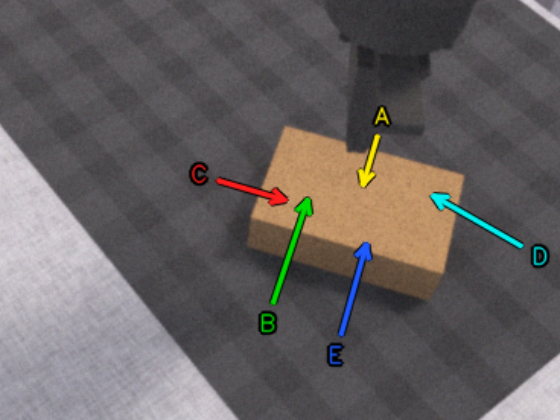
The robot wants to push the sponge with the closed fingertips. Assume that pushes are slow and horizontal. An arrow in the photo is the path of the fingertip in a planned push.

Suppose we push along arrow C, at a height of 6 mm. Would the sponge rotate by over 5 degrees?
No.
